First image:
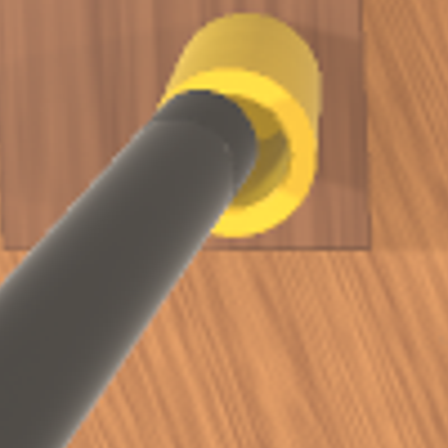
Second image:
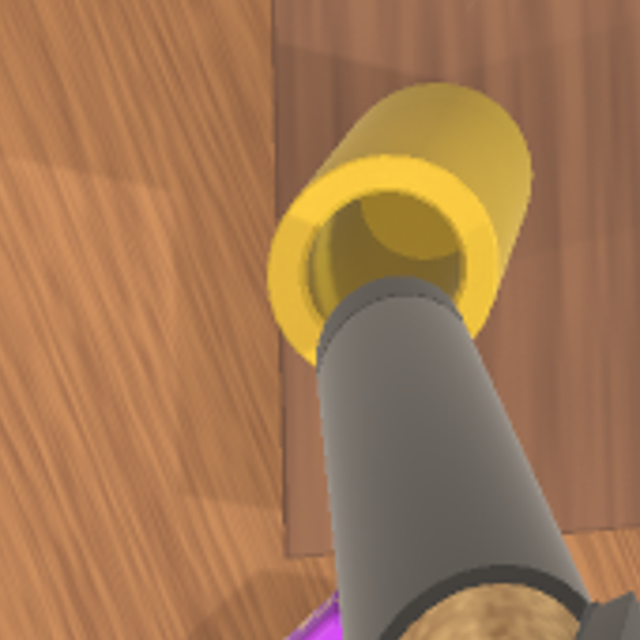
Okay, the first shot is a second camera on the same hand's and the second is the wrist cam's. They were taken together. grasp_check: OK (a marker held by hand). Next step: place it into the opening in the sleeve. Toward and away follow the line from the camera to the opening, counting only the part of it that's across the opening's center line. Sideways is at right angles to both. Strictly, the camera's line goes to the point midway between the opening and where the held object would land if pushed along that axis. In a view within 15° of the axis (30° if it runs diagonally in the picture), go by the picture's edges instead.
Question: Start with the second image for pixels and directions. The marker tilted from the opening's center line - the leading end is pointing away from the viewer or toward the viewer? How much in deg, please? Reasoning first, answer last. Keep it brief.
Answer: Leading end at [391, 350]
50 mm back along its center line: [420, 457]
If it were straight, that would be at [309, 521]
The difference has a component of 98.4 px toward the viewer
At about 10.51 px/mm, that's 98.4 / 10.51 = 9.4 mm
Its back end leans asin(9.4 / 50) = 11° that way, so its leading end points away from the viewer
Answer: 11° away
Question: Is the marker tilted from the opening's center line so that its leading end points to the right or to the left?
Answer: left
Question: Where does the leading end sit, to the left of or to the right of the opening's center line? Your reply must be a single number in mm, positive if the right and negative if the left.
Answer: 5.6
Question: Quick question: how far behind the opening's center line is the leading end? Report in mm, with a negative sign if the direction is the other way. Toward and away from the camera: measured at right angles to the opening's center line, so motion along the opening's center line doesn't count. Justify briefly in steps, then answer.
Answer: The second image: leading end at [391, 350], opening at [383, 271]
The first image: leading end at [206, 139], opening at [230, 153]
Let g be the gap along the axis, d the offset away from the second image's camera, and s the offset to the right in the second image
s ≈ 5.6 mm
In the second image it looks 7.6 mm out along the axis: 0.31 g + 0.95 d - 0.03 s = 7.6
In the first image it looks -1.2 mm out along the axis: 0.3 g - 0.93 d - 0.22 s = -1.2
Solving: g = 12.7 mm, d = 4.0 mm
Answer: 4.0
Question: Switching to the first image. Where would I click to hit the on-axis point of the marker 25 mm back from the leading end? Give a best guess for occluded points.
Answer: [156, 203]
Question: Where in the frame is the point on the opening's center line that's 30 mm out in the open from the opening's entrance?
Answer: [216, 213]
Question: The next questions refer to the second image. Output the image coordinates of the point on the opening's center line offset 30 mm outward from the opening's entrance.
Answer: [340, 348]
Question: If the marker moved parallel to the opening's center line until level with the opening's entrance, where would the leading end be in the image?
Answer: [407, 318]
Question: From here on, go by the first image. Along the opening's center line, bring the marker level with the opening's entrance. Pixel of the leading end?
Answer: [212, 118]
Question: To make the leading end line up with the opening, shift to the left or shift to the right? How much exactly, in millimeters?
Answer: 4.6 mm right
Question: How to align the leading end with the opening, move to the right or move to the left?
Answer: right
